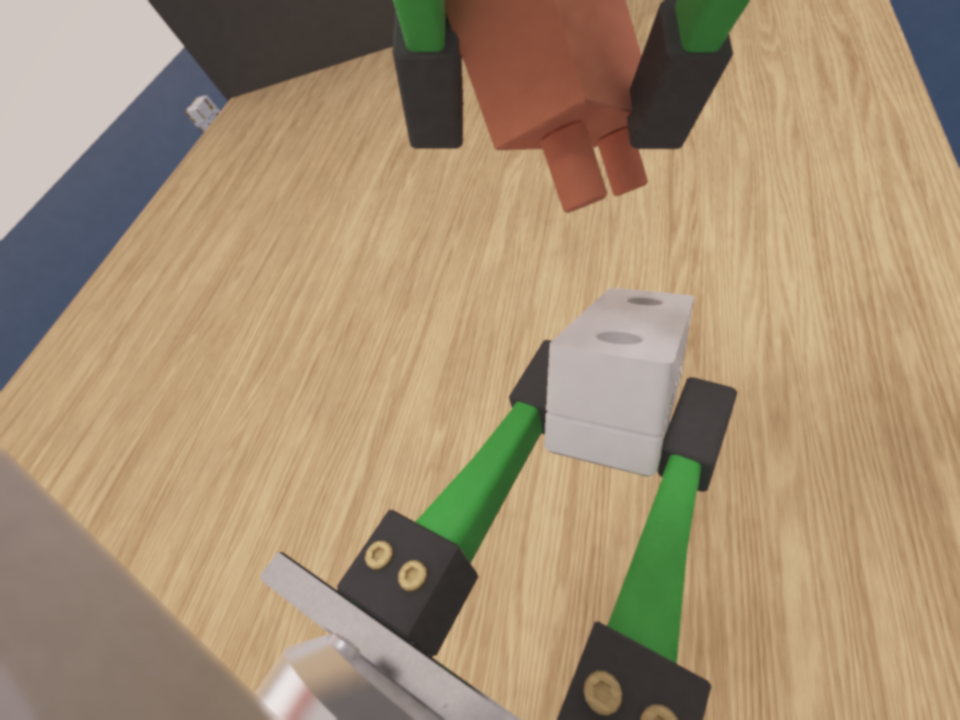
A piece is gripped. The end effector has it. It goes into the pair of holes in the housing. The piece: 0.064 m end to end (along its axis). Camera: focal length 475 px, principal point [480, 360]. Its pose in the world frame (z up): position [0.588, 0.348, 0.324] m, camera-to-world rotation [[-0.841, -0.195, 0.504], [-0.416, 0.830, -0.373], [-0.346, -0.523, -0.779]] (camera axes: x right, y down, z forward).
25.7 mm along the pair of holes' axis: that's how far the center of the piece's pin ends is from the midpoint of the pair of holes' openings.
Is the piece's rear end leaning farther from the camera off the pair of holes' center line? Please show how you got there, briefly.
If it were straight, the piece would be seen about 87° from end-on
It's seen about 91° from end-on
Its rear end leans 91 - 87 = 4° farther from the camera, so its tip points closer to the camera
Answer: yes
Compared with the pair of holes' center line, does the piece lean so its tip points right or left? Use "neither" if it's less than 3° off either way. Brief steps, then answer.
Tip at [611, 197]
30 mm back along its center line: [562, 39]
If it were straight, that would be at [628, 17]
The difference has a component of 65.6 px left
At about 5.67 px/mm, that's 65.6 / 5.67 = 11.6 mm
Its rear end leans asin(11.6 / 30) = 23° that way, so its tip points right
Answer: right
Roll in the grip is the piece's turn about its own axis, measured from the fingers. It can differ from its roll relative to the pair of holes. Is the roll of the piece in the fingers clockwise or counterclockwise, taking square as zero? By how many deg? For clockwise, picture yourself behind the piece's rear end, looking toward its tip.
clockwise, 32°
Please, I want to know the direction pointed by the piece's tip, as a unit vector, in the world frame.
[-0.38, 0.54, -0.75]
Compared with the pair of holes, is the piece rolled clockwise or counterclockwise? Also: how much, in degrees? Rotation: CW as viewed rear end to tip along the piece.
clockwise, 4°
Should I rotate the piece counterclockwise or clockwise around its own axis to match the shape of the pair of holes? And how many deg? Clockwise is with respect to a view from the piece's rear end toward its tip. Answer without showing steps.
counterclockwise, 4°
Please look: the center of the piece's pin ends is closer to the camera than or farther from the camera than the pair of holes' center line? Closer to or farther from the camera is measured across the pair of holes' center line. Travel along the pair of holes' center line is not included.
closer
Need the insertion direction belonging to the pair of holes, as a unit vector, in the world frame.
[0.00, 0.63, -0.77]
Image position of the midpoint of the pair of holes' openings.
[633, 316]
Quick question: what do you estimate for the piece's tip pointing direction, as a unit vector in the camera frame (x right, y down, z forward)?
[0.36, 0.91, 0.19]
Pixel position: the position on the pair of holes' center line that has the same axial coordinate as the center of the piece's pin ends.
[647, 196]
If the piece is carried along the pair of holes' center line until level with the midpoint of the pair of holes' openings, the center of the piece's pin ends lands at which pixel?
[600, 321]
